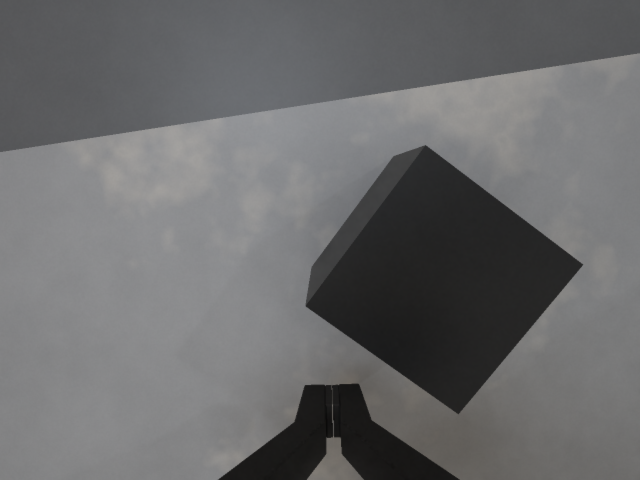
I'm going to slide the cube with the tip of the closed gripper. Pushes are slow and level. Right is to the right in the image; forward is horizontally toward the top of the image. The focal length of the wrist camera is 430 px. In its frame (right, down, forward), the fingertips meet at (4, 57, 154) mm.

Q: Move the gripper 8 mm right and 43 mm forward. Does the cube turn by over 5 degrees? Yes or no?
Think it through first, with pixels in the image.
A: The push goes from (332, 399) to (354, 281).
In the image, it goes mostly up.
The center of mass is at (421, 266). Projected to the push's height, it's at (430, 274).
The push's line passes left of the center of mass.
Pushing up, left of the center of mass, turns it clockwise.
Answer: Yes
